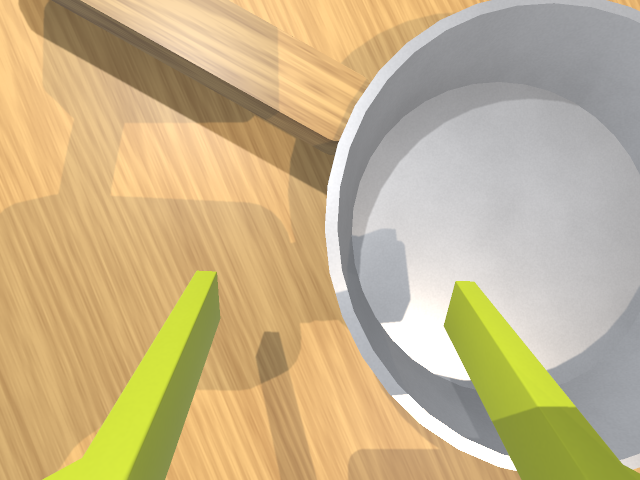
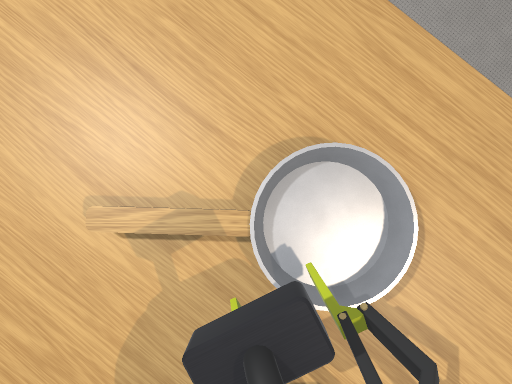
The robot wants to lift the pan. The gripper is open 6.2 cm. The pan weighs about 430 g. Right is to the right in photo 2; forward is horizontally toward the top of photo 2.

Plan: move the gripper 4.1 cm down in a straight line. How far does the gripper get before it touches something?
About 3.1 cm
